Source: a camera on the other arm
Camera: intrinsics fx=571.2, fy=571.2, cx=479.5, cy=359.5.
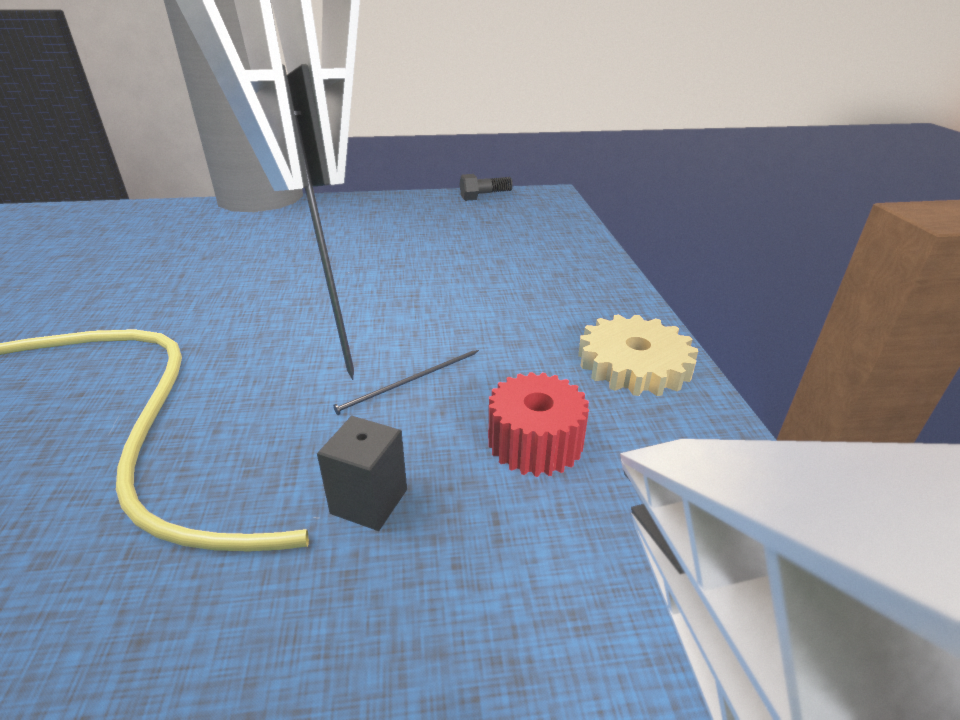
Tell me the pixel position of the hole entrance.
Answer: (361, 436)
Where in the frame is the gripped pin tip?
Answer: (352, 379)
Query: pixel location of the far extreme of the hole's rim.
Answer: (361, 433)
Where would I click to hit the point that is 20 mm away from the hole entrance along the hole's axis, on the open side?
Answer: (354, 390)
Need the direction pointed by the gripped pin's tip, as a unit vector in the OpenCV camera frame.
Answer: [0.14, 0.94, 0.31]
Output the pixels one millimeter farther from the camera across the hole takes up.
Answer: 1.9
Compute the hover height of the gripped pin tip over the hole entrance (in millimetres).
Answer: 25.1 mm
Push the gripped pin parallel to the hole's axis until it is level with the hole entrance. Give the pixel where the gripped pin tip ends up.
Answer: (361, 438)
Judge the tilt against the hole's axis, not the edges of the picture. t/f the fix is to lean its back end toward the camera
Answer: true
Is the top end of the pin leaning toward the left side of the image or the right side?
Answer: Left side
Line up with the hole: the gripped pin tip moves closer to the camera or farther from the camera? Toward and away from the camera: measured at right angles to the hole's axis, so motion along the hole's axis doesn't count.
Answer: farther
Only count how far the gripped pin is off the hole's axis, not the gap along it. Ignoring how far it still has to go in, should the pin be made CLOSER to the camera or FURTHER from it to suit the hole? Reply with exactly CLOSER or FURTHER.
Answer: FURTHER
